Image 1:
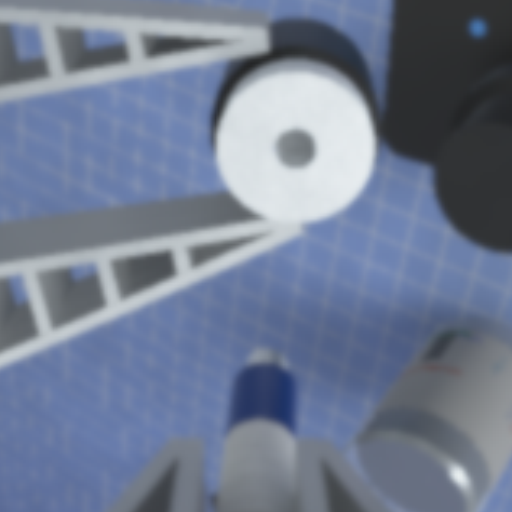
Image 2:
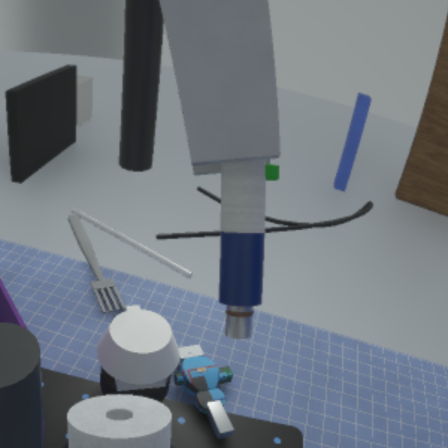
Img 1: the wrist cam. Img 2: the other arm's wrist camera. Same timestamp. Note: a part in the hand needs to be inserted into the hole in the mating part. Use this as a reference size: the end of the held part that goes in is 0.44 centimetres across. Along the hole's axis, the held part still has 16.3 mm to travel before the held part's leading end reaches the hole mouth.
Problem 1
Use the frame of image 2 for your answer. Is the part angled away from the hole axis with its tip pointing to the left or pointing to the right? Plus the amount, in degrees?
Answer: 0 deg
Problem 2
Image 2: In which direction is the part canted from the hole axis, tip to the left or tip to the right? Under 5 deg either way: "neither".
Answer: neither
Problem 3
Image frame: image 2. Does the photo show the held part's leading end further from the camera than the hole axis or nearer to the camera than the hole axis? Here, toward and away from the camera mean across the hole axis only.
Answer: Nearer
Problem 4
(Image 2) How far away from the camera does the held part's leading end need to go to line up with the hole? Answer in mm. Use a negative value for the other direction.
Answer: 4
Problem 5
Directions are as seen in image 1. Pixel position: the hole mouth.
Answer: (295, 149)
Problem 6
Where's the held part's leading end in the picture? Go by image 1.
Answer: (266, 364)
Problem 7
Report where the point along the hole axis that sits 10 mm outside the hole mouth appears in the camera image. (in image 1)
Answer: (294, 177)
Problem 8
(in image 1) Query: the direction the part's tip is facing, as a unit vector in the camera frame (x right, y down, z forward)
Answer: [0.04, -0.26, 0.96]
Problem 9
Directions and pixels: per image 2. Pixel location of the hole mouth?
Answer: (119, 414)
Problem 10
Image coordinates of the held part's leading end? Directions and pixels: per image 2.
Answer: (238, 335)
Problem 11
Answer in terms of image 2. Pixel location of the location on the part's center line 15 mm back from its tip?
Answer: (242, 242)
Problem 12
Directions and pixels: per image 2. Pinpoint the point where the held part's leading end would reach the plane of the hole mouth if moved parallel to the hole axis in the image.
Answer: (231, 427)
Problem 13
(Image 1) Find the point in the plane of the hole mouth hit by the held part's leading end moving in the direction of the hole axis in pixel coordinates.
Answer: (271, 299)
